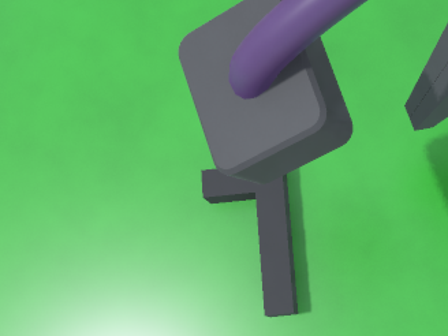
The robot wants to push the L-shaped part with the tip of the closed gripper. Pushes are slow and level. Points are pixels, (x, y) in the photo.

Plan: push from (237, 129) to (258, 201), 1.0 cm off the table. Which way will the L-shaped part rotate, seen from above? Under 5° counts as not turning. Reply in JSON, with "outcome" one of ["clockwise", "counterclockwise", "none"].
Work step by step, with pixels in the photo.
In the photo, it goes mostly down.
The center of mass is at (264, 225).
The push's line passes through the center of mass.
Pushing down, through the center of mass, slides it with almost no turn.
Answer: {"outcome": "none"}
